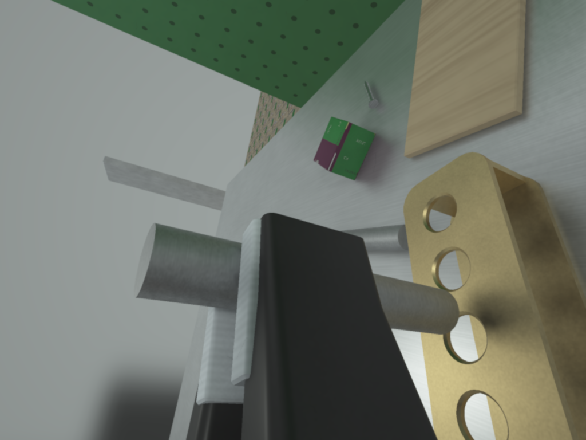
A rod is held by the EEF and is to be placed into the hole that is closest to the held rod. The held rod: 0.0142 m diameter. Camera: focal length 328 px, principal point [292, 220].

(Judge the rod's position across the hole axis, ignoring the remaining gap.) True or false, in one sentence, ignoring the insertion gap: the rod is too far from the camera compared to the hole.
True, it is too far from the camera.

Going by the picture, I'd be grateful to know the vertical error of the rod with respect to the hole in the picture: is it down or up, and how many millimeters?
Up, 6.5 mm

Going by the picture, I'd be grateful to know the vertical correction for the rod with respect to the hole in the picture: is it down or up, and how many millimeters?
Down, 6.5 mm

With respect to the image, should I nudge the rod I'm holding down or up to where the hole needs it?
down

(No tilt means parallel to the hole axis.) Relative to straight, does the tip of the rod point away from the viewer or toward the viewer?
away

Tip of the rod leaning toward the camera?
No
